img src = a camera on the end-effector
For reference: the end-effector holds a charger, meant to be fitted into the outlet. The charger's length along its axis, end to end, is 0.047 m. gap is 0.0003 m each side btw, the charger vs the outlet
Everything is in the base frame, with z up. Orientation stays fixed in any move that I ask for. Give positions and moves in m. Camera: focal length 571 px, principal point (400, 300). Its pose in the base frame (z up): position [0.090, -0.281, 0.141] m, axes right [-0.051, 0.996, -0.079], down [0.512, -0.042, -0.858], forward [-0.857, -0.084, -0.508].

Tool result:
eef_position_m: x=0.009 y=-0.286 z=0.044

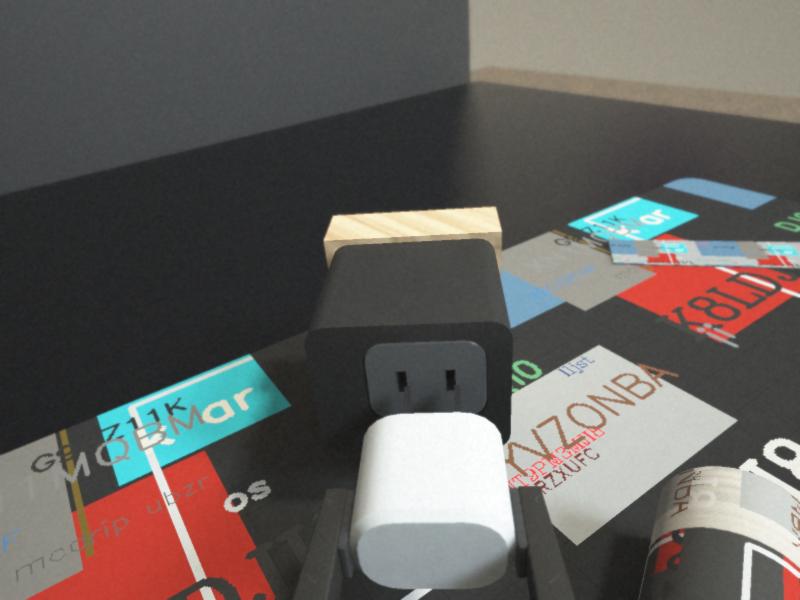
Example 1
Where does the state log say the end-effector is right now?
x=0.009 y=-0.286 z=0.044
